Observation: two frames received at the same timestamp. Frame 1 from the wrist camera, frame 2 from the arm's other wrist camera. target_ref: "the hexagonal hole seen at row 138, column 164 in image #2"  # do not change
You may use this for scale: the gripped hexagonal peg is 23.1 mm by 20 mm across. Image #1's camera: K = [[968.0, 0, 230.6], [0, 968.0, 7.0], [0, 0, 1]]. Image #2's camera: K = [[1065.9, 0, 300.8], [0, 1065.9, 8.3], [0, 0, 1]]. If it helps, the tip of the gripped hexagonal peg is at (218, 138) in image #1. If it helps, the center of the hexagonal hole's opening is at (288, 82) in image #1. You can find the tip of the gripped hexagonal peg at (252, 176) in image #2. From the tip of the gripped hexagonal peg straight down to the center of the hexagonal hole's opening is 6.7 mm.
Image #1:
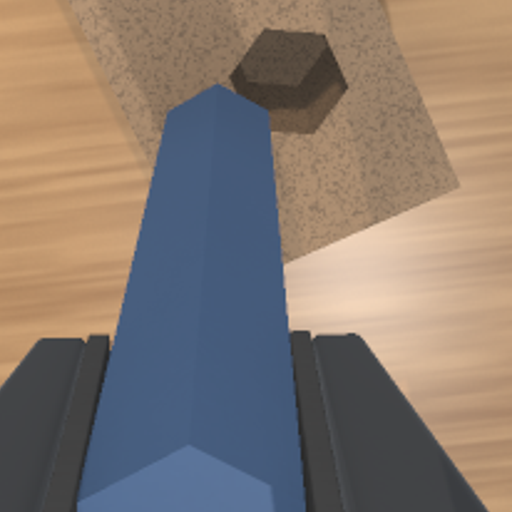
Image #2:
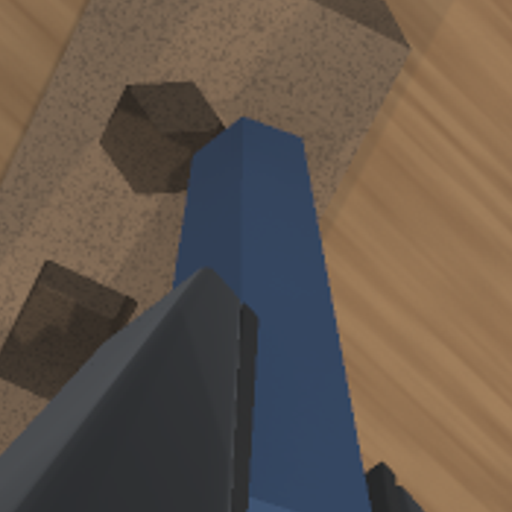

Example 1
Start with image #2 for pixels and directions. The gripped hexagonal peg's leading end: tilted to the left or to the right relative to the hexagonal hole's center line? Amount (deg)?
Left, 2°
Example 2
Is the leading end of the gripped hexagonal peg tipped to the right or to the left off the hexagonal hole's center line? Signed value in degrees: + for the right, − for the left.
-2
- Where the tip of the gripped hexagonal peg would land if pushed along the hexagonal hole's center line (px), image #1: (218, 128)
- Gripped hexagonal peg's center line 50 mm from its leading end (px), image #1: (211, 252)
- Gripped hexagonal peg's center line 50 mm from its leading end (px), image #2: (255, 296)
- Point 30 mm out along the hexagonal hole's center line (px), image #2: (143, 193)
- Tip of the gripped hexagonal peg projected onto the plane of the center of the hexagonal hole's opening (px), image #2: (253, 165)
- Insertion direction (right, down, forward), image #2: [-0.01, -0.17, 0.98]
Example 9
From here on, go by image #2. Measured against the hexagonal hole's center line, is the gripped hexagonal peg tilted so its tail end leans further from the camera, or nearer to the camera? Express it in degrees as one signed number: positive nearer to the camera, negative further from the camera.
1
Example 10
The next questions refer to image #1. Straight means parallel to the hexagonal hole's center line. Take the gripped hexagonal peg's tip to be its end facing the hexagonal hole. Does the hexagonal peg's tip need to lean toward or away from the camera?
It needs to lean away from the camera.
